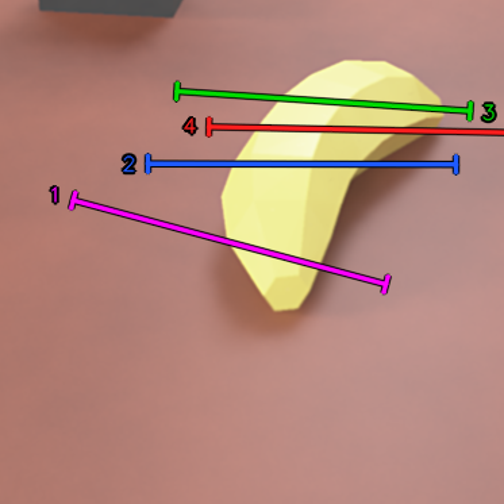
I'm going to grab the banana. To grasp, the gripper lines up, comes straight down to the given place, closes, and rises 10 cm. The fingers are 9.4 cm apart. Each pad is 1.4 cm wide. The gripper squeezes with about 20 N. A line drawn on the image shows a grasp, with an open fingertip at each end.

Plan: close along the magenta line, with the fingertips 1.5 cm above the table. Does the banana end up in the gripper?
No
